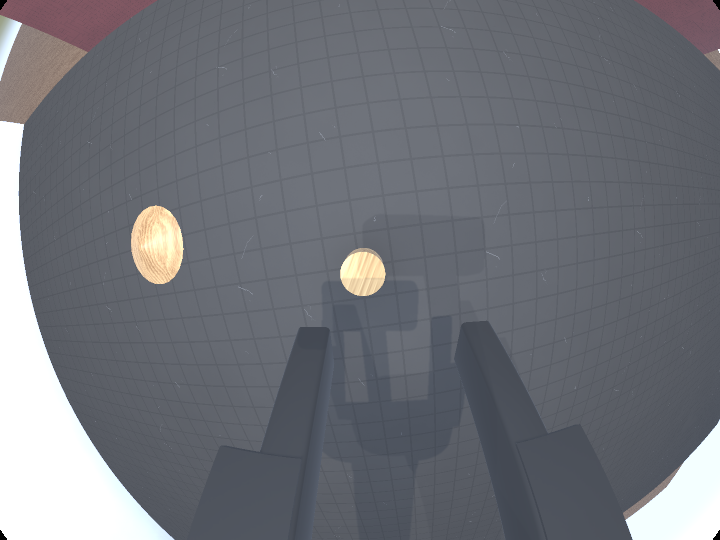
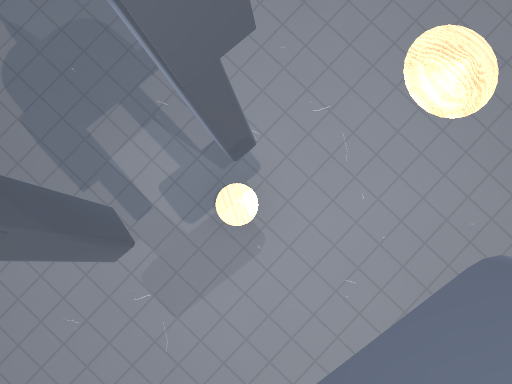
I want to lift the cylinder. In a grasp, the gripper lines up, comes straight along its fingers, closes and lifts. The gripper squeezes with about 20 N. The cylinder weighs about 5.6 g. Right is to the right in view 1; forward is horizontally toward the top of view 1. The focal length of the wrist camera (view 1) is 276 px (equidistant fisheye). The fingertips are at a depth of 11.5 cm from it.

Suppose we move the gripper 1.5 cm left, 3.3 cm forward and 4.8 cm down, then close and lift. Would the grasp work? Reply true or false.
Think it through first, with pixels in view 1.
Open fingertips: [316, 255] and [410, 252]
Their height above the table: 1.0 cm
Way in: clear.
The fingers overlap it by 1.5 cm from their tips.
Width at the pads: 2.3 cm
Once gripped, the pads press on it head-on.
Weight: about 5.6 g
Center of mass: [363, 270]
The pads can hold that.
Answer: true

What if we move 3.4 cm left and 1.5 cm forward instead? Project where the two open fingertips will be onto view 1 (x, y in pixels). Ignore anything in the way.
[255, 309] and [380, 309]

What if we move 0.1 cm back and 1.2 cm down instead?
[336, 336] and [448, 332]

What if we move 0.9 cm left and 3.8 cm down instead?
[325, 315] and [421, 312]

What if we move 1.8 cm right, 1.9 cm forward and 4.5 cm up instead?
[379, 356] and [560, 339]
